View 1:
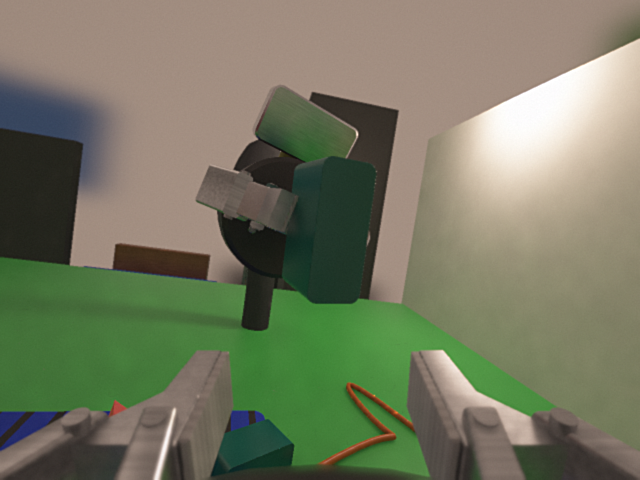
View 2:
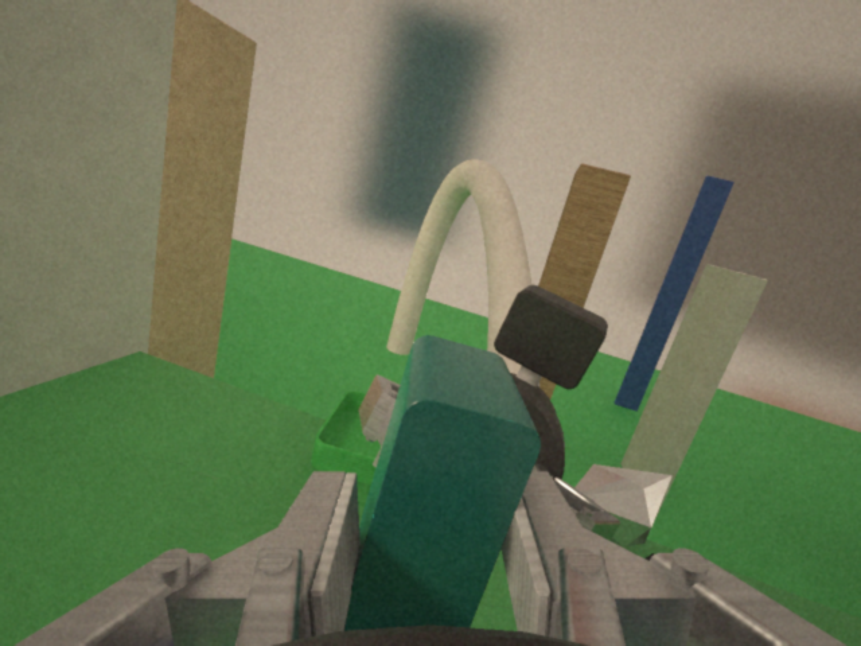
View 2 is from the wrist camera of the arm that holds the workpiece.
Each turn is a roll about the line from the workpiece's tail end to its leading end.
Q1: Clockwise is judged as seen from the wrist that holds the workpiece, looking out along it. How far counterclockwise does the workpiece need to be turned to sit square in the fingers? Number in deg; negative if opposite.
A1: 16.1
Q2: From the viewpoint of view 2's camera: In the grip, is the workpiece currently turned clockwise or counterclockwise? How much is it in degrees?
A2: Clockwise, 16.1 degrees
